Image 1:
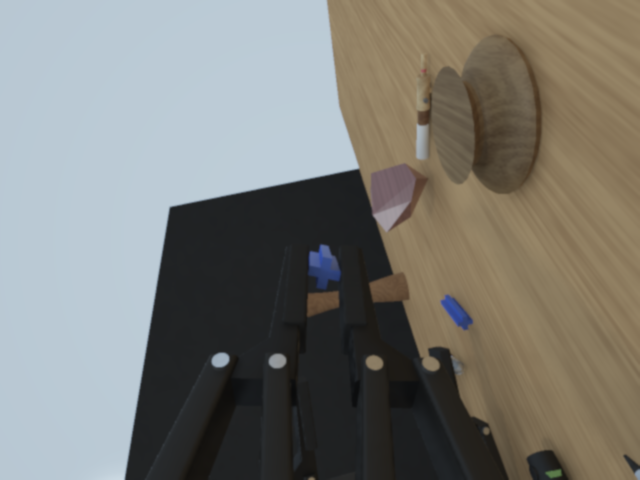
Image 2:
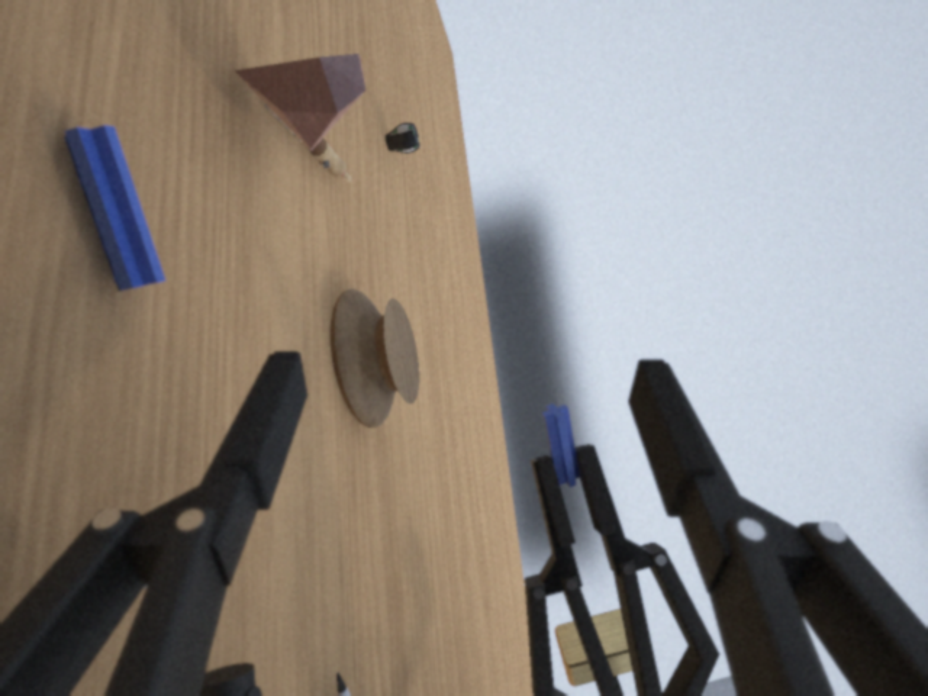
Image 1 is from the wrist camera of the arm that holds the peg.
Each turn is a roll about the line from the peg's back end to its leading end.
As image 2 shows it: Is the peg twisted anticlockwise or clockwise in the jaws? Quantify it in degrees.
anticlockwise, 10.1 degrees
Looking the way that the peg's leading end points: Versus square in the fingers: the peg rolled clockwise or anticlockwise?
clockwise
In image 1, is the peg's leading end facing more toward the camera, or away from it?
away
